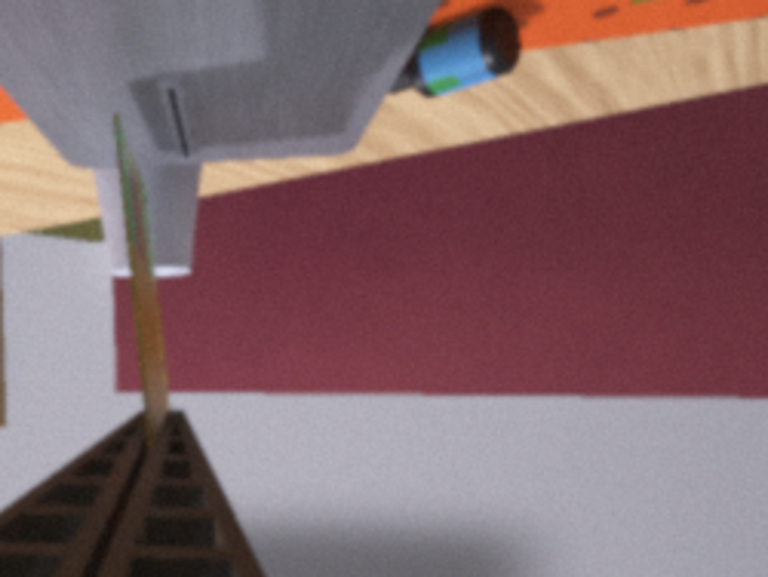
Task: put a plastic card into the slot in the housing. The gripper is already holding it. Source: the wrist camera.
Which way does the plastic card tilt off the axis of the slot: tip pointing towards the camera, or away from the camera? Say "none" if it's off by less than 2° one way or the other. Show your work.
If it were straight, the plastic card would be seen about 75° from end-on
It's seen about 70° from end-on
Its rear end leans 75 - 70 = 5° towards the camera, so its tip points away from the camera
Answer: away
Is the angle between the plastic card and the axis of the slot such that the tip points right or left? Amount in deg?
4° left
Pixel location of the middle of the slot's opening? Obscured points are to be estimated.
x=180, y=129
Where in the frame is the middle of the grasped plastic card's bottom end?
x=132, y=157
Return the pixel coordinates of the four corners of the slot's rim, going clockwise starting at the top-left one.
x=167, y=91, x=174, y=90, x=189, y=157, x=184, y=157
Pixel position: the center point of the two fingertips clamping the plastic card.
x=163, y=424
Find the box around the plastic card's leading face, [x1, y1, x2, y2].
[114, 115, 146, 188]
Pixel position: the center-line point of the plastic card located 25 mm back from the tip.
x=143, y=256
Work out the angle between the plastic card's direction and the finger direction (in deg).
74
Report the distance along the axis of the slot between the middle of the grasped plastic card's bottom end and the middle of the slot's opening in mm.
6.4 mm
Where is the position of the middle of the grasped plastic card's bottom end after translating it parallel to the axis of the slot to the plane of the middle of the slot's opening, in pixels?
x=131, y=130
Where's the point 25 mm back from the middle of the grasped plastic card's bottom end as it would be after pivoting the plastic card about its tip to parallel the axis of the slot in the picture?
x=135, y=258
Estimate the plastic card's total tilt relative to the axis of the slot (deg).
6
